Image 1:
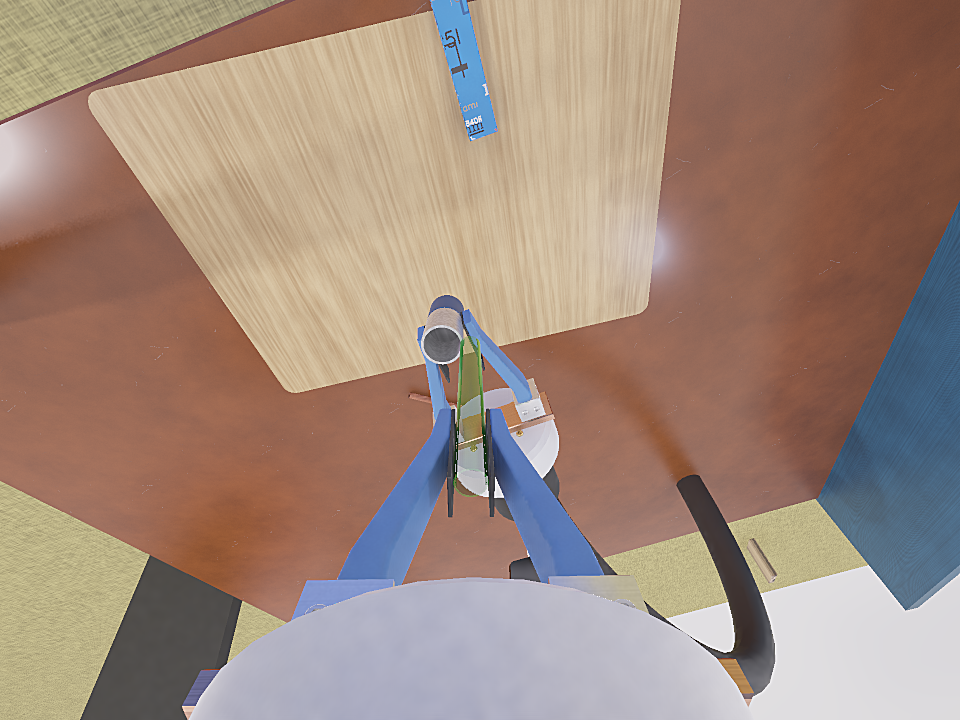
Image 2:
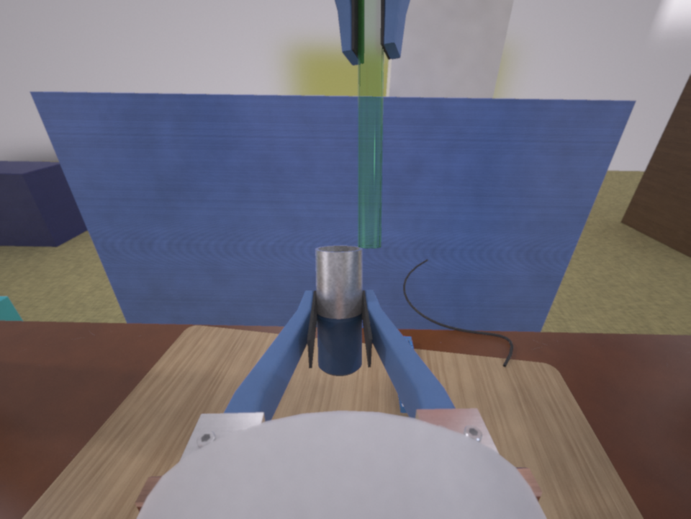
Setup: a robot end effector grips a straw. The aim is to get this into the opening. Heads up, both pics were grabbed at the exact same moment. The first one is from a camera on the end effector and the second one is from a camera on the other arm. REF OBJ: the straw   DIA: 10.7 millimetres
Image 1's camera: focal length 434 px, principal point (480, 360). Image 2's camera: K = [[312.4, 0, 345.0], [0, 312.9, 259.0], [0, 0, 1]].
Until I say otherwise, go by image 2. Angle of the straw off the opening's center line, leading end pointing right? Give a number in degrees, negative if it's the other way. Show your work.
Leading end at (369, 246)
50 mm back along its center line: (370, 132)
If it were straight, that would be at (370, 132)
The difference has a component of 0.0 px right
At about 2.3 px/mm, that's 0.0 / 2.3 = 0.0 mm
Its back end leans asin(0.0 / 50) = 0° that way
Answer: 0

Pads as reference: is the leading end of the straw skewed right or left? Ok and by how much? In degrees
0°

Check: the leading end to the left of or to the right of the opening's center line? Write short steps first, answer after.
Leading end at (369, 246), opening at (338, 248)
Gap along the axis ≈ 1.5 mm
Pushed straight in, it lands at (369, 249)
Its miss has a component of 30.6 px right
Scale that way ≈ 2.12 px/mm
Offset = 30.6 / 2.12 = 14.4 mm
Answer: Right

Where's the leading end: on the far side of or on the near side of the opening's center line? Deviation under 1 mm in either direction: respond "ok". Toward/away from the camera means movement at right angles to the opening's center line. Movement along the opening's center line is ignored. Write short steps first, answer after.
Image 2: leading end at (369, 246), opening at (338, 248)
Image 1: leading end at (470, 345), opening at (442, 345)
Let g be the gap along the axis, d the offset away from image 2's camera, and s the offset to the right in image 2
s ≈ 14.4 mm
In image 2 it looks 0.7 mm out along the axis: 0.99 g + 0.14 d - 0.01 s = 0.7
In image 1 it looks -2.2 mm out along the axis: 0.38 g - 0.82 d - 0.43 s = -2.2
Solving: g = 1.4 mm, d = -4.2 mm
Answer: Near side
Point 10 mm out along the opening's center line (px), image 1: (440, 352)
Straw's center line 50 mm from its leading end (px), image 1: (470, 389)
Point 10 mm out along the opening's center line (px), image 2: (338, 227)
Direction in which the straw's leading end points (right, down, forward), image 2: [0.01, 0.98, 0.18]
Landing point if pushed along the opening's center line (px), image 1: (470, 344)
